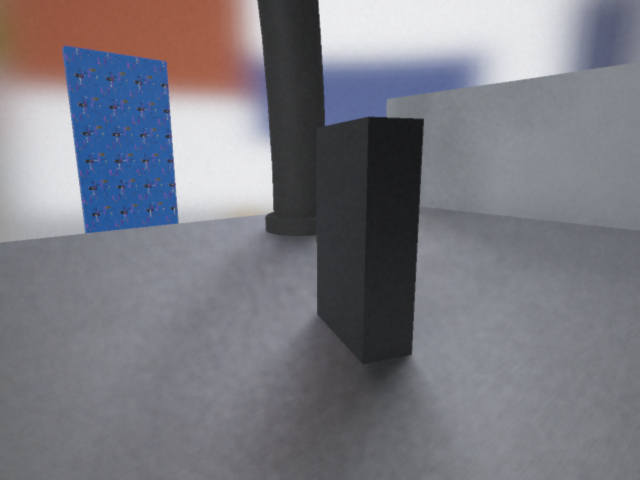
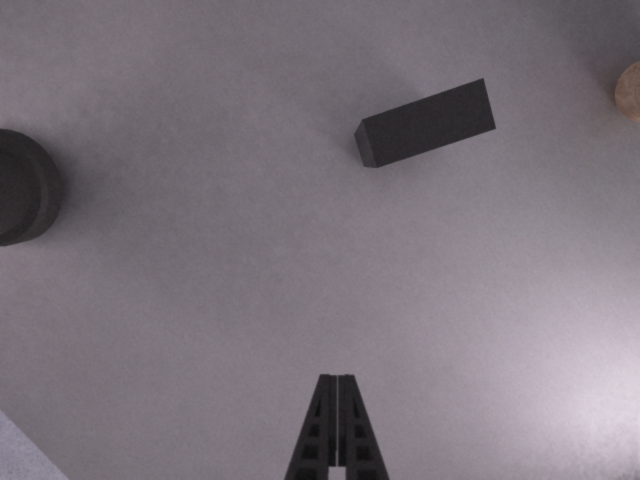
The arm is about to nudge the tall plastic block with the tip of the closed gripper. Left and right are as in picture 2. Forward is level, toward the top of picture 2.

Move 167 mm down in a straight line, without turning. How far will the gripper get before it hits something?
All the way
